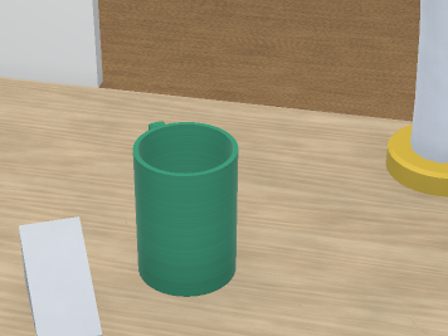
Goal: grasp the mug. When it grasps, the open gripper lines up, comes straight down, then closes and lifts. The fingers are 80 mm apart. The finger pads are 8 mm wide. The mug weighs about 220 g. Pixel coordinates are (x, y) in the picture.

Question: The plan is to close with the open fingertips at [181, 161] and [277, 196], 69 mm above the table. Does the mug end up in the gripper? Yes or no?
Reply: No
